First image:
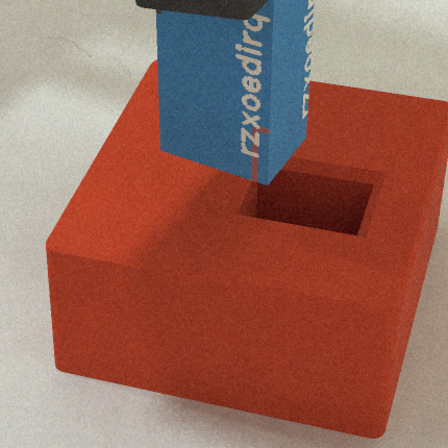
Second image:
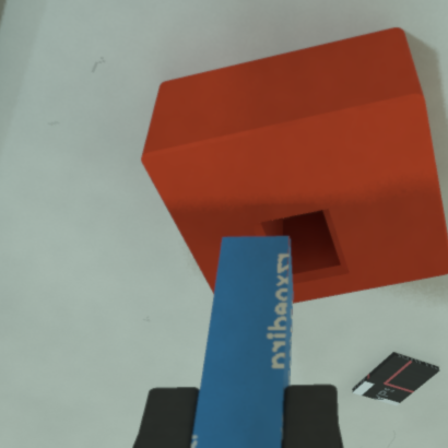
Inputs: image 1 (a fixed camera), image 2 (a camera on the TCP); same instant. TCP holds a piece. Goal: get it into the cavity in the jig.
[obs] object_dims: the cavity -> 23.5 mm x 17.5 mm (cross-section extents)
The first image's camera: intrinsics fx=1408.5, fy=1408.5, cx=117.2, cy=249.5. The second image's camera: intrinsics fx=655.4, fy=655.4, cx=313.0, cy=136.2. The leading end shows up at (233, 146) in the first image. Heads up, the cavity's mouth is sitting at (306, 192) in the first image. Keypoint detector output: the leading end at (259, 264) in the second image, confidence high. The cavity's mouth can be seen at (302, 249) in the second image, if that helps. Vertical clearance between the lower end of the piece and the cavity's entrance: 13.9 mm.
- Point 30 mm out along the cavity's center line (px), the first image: (315, 60)
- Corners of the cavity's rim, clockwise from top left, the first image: (259, 157), (374, 176), (357, 229), (236, 207)
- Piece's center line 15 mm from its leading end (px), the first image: (234, 80)
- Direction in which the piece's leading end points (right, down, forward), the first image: [0.04, 0.75, 0.66]
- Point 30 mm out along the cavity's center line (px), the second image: (305, 342)
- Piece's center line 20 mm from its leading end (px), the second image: (253, 333)
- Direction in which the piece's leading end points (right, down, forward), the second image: [0.00, -0.63, 0.78]
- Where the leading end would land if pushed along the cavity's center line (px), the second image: (260, 224)
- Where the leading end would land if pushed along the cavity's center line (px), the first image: (231, 205)
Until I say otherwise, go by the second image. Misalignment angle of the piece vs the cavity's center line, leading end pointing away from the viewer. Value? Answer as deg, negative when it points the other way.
-1
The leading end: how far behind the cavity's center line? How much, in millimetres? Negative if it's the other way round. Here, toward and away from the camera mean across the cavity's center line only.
-10.2
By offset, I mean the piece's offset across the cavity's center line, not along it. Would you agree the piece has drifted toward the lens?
Yes
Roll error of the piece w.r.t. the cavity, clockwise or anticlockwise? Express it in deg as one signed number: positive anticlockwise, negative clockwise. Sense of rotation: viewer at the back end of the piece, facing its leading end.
-13
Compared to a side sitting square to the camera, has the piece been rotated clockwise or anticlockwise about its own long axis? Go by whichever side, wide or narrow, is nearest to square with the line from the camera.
Anticlockwise
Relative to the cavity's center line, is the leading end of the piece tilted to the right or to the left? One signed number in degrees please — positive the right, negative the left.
+3
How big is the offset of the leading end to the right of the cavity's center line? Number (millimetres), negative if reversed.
-11.3
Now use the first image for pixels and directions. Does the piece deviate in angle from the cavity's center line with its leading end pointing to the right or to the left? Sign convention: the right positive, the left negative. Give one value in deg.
+1
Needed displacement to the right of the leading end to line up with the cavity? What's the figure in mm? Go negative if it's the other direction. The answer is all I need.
+14.3
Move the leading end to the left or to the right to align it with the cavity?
Right
